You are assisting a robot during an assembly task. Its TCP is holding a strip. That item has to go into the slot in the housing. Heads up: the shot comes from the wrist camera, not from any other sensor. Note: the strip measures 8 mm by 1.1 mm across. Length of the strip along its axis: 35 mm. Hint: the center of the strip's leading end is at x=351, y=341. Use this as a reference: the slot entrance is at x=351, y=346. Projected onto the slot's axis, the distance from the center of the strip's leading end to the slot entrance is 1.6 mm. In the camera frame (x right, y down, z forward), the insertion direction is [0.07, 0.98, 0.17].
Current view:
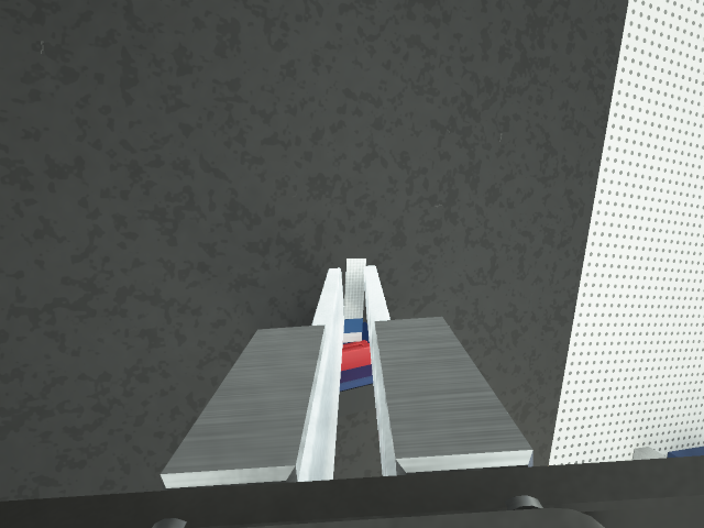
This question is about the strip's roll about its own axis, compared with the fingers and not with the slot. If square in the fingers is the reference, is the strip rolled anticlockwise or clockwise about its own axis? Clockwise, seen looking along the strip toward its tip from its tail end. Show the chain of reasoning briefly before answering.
Across its tip, its midline runs from x=342, y=342 to x=361, y=340
Square in the fingers, that would run from x=342, y=340 to x=361, y=341
So it's rolled about 17° anticlockwise
So: anticlockwise

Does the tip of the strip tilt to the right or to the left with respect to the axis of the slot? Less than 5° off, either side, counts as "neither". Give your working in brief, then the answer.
Tip at x=351, y=341
30 mm back along its center line: x=355, y=270
If it were straight, that would be at x=346, y=270
The difference has a component of 9.3 px to the right
At about 2.52 px/mm, that's 9.3 / 2.52 = 3.7 mm
Its tail end leans asin(3.7 / 30) = 7° that way, so its tip points to the left
So: left

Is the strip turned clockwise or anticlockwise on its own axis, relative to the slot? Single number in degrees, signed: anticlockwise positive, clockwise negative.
-1

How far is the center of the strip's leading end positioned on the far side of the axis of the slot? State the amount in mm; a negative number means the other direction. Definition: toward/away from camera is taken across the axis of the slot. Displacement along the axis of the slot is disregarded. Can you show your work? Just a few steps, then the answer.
Tip at x=351, y=341, slot at x=351, y=346
Gap along the axis ≈ 1.6 mm
Pushed straight in, it lands at x=352, y=344
Its miss has a component of 1.5 px further from the camera
Scale that way ≈ 0.98 px/mm
Offset = 1.5 / 0.98 = 1.5 mm
So: +1.5
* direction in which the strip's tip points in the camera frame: [-0.05, 0.98, 0.21]
